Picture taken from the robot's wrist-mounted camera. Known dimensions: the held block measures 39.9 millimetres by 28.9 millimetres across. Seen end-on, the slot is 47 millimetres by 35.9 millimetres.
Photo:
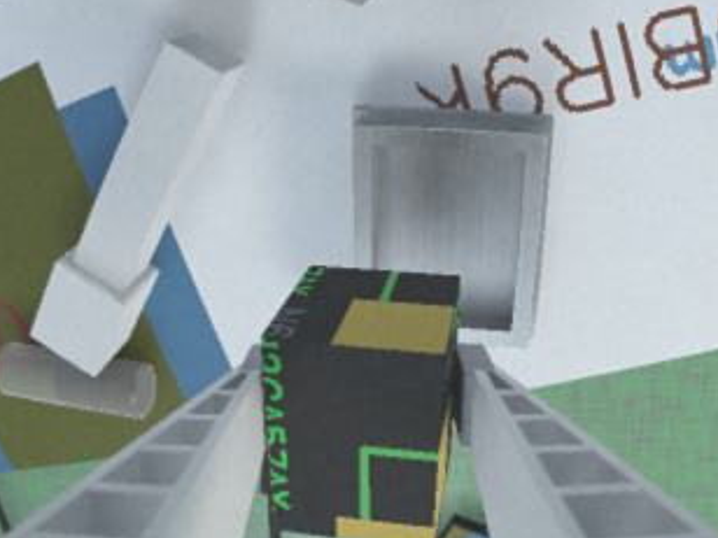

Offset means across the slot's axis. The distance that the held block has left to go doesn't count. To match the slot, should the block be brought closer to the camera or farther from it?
Closer

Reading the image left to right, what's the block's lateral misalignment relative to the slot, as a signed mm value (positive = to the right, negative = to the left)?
-6 mm

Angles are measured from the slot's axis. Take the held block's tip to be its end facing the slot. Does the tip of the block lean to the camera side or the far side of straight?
It leans to the far side, by 2°.

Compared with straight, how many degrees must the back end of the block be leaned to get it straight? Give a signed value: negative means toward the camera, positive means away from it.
+2°
